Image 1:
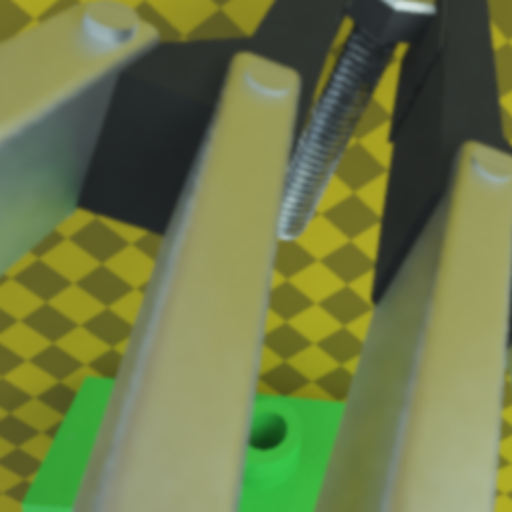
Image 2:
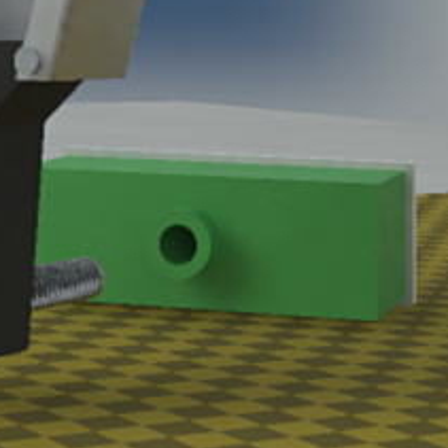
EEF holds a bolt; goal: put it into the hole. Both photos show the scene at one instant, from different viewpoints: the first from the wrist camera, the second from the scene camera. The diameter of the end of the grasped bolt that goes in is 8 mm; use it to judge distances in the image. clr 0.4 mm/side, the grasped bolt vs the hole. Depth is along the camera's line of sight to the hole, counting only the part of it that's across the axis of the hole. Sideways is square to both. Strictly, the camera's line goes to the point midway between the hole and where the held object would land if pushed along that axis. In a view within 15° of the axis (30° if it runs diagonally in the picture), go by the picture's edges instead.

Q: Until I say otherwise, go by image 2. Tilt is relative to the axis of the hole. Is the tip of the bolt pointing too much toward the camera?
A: Yes
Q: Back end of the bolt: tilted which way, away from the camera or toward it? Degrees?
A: Away from the camera, 14°
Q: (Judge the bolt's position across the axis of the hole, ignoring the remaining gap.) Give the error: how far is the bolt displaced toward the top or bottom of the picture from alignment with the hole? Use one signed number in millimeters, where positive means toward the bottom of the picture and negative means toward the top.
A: -0.7 mm
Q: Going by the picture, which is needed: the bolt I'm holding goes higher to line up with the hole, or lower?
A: lower
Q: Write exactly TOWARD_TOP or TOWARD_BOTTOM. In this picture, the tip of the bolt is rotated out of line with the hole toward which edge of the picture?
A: TOWARD_BOTTOM
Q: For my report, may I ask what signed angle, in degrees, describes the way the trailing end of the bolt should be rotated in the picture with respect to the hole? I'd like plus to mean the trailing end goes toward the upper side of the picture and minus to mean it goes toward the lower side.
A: -7°
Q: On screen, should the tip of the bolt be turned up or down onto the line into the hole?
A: up
